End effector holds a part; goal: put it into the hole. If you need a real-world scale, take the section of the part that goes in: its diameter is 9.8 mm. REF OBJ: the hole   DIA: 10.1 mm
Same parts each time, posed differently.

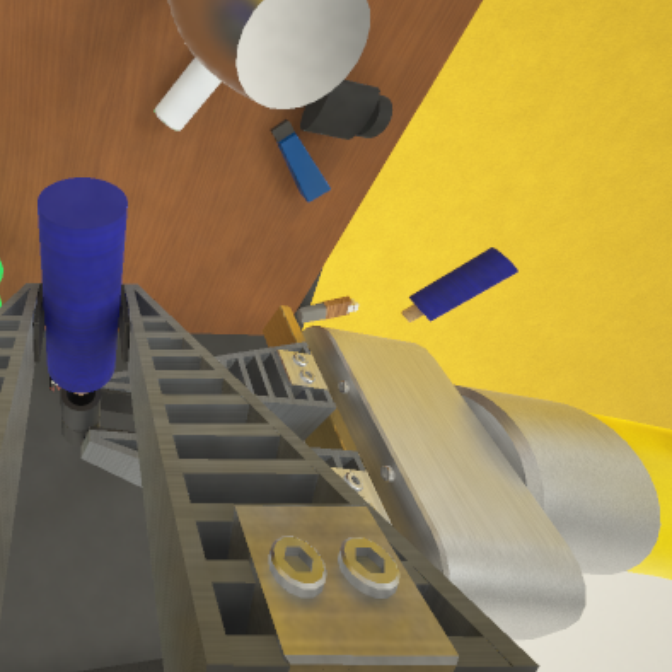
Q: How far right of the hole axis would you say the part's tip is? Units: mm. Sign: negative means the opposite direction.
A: 0.0
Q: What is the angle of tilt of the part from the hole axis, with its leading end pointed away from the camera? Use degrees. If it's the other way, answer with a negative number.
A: 0

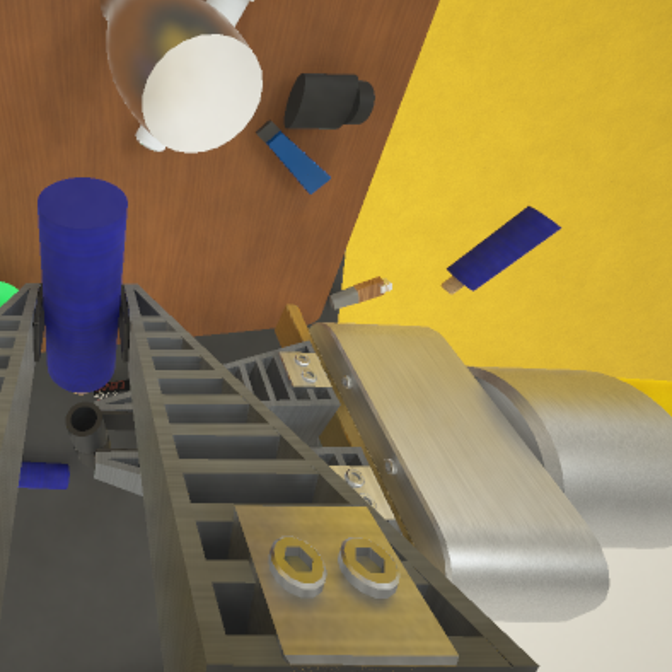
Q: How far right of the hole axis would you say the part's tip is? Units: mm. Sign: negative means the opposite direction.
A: 2.8
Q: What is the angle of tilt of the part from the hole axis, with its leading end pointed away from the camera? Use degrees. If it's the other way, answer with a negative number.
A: 3

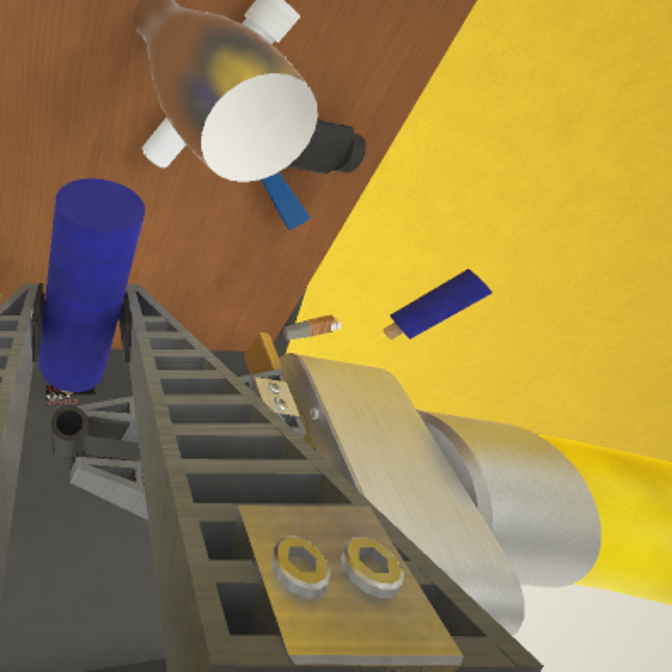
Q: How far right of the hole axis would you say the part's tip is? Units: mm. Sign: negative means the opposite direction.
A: -0.1
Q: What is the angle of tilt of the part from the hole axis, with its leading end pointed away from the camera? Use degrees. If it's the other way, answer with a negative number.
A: 1

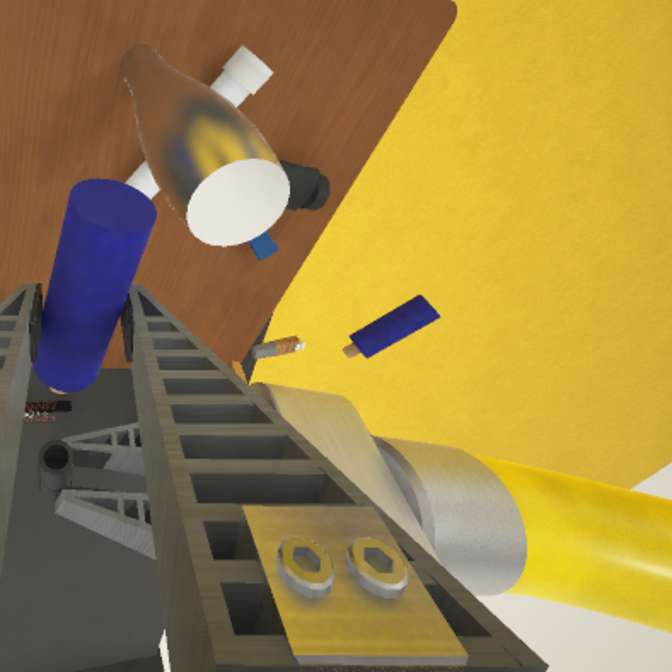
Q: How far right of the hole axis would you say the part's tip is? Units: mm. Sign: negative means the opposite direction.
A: 0.0
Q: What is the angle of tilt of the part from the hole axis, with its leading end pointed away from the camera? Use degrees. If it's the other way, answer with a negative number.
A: 0

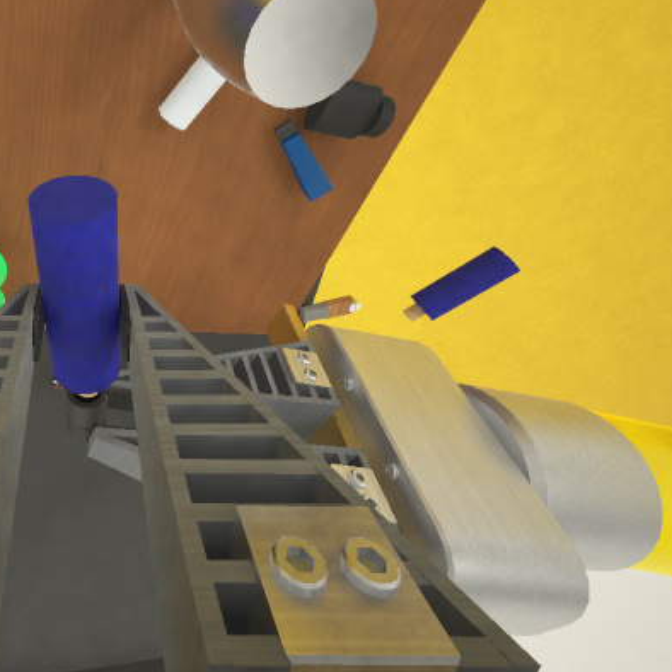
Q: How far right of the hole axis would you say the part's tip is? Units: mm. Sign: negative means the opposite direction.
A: 0.2
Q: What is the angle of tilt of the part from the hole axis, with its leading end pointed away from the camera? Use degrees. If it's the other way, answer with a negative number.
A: -2

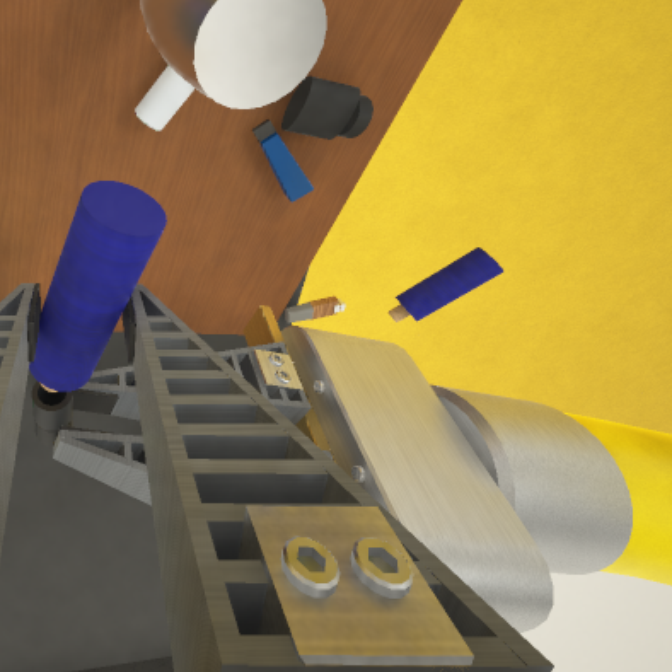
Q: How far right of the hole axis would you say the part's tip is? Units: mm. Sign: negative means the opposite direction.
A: 0.1
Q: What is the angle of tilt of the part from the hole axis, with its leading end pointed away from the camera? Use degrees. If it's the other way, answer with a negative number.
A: 2

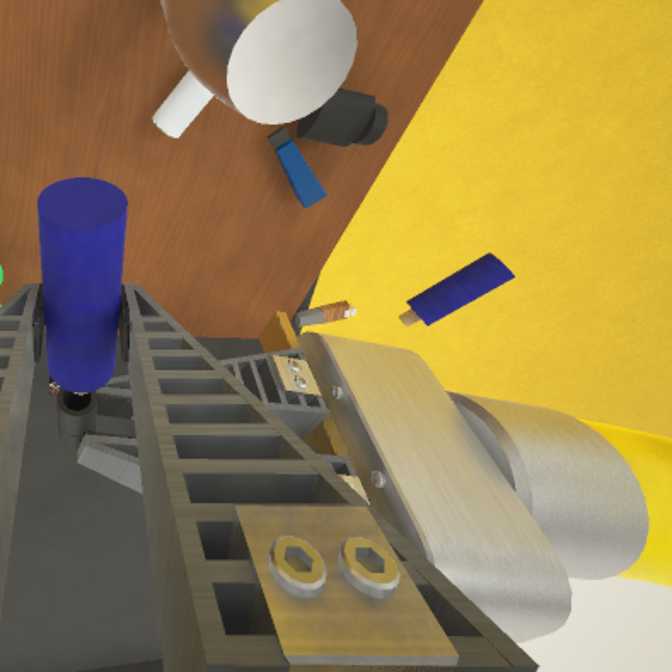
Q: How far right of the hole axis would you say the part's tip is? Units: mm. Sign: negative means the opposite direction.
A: 1.3
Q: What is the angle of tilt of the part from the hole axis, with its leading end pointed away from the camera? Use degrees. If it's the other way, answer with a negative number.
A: 0

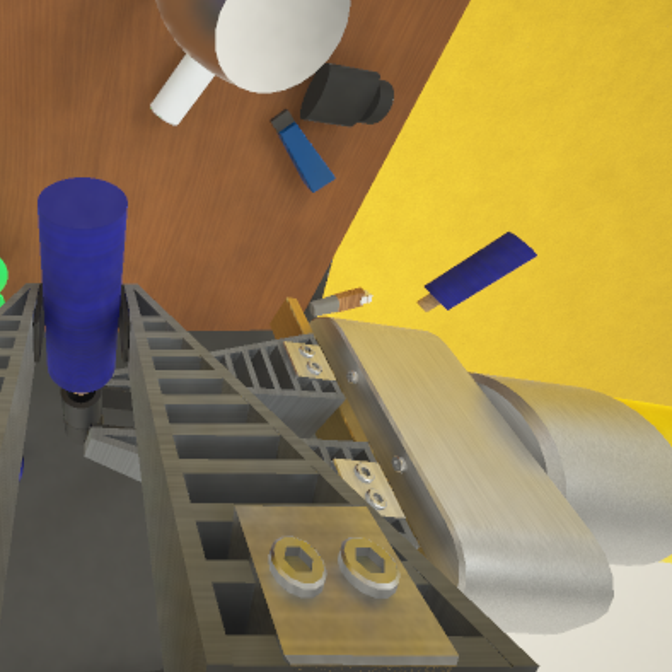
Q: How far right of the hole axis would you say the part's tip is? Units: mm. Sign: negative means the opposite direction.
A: 0.1
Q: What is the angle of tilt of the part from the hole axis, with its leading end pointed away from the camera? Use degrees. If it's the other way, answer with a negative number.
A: 1
